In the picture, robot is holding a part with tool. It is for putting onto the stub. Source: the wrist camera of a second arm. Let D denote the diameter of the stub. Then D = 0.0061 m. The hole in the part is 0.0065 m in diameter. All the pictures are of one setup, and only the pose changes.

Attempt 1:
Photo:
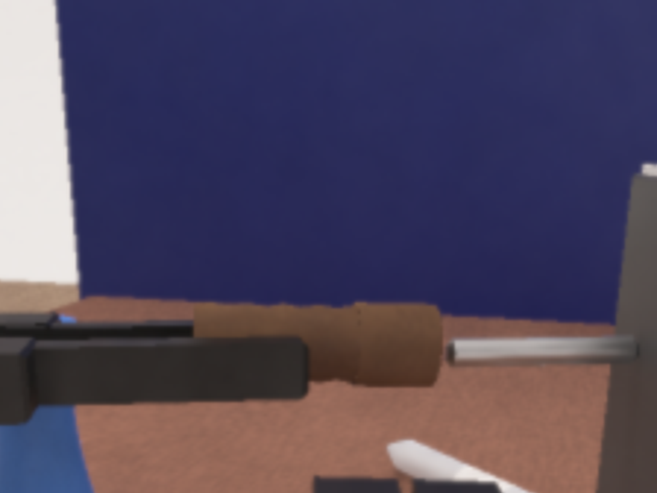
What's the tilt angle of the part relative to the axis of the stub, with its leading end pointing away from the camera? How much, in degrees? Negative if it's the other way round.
0
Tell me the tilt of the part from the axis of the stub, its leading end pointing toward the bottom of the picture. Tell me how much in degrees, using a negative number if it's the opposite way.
2
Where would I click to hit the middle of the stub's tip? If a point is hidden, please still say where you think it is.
[445, 354]
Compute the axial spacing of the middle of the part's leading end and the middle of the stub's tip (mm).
2.8

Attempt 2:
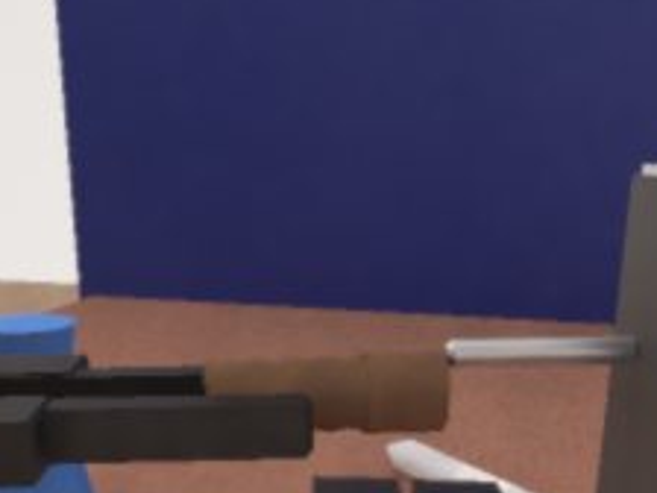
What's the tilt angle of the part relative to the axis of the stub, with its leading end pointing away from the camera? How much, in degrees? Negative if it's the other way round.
1
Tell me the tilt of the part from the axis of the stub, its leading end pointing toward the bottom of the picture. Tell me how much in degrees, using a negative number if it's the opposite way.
0
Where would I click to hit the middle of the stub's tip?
[445, 354]
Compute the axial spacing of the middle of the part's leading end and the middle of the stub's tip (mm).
0.6

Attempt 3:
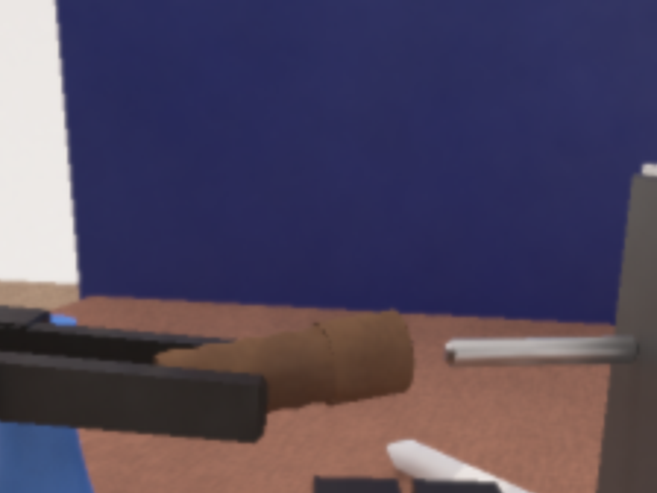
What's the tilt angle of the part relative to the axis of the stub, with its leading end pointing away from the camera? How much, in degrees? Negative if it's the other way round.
9
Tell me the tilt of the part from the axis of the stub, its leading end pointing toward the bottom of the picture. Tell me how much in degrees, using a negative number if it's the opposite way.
-8
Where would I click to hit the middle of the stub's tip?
[445, 354]
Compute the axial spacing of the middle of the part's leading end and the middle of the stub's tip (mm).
10.5

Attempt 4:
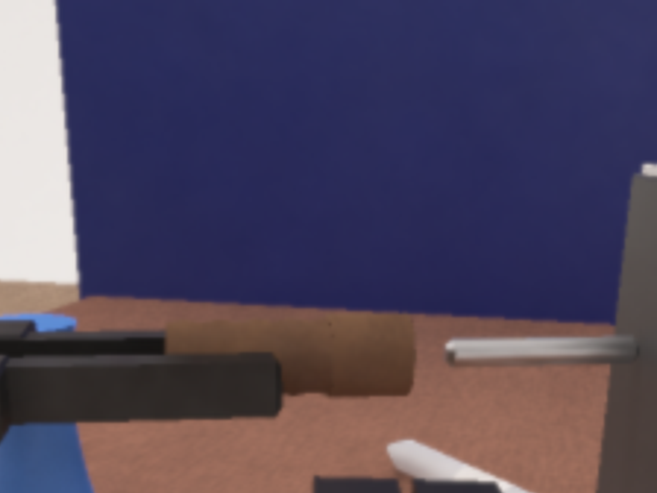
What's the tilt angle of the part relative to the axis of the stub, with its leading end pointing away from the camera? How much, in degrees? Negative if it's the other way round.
0
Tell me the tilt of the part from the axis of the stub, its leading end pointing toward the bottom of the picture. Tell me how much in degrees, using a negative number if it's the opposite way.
0
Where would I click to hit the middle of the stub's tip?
[445, 354]
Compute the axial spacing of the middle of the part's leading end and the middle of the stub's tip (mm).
8.3

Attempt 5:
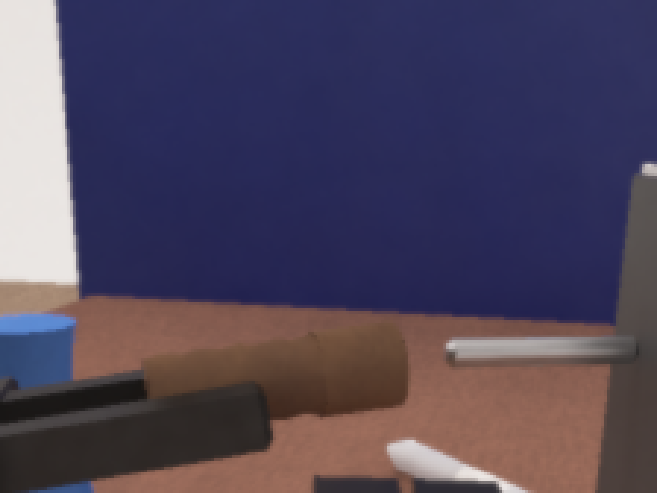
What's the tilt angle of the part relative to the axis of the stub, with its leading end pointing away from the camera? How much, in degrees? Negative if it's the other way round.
6
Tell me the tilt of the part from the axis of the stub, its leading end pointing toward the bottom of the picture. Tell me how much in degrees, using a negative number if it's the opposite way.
-6
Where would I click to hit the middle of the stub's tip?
[445, 354]
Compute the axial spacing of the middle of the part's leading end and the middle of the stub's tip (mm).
12.4

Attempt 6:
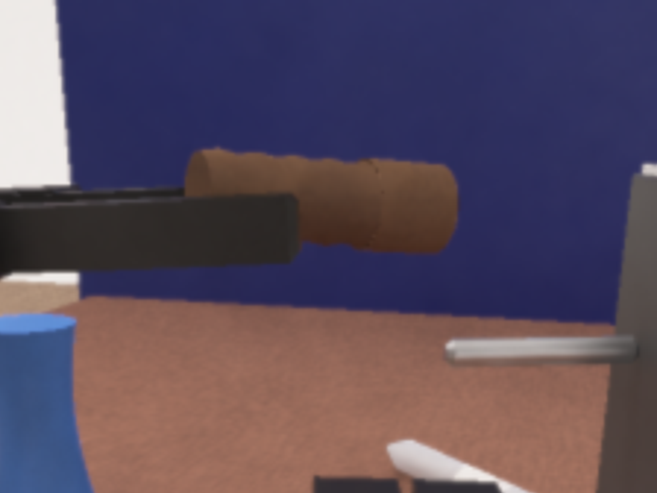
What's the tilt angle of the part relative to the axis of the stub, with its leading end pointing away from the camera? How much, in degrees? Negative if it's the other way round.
18
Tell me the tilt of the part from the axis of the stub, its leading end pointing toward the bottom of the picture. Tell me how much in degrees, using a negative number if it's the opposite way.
2
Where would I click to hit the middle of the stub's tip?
[445, 354]
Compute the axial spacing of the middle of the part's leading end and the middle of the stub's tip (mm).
3.4

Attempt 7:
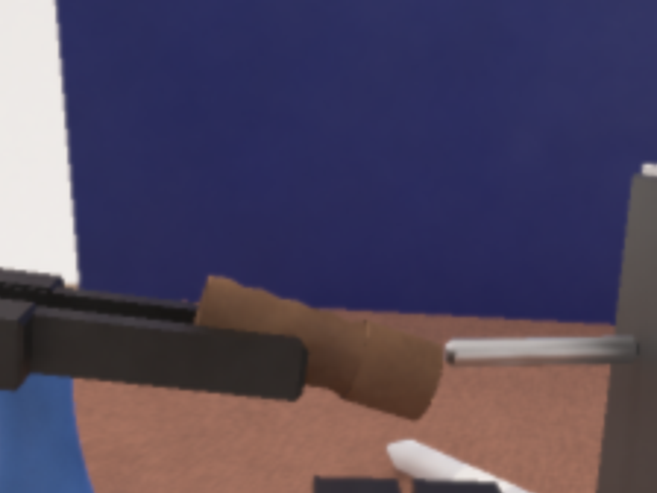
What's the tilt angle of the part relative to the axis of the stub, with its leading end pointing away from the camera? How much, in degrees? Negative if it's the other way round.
4
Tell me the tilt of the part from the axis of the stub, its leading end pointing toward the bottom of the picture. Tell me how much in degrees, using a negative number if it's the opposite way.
18
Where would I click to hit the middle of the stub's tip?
[445, 354]
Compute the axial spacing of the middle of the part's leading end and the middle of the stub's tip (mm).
3.8

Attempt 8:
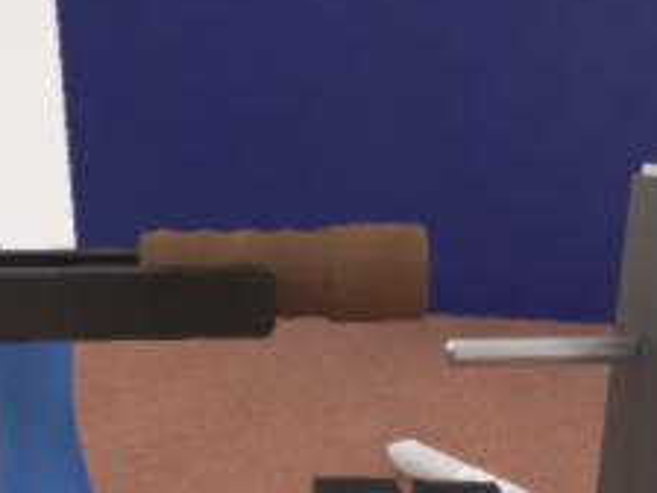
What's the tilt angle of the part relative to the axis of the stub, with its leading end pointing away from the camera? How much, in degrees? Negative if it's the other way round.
-3
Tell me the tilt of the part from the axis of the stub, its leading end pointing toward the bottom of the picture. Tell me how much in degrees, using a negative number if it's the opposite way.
0
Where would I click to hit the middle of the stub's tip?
[445, 354]
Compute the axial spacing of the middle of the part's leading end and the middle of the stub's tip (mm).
11.2
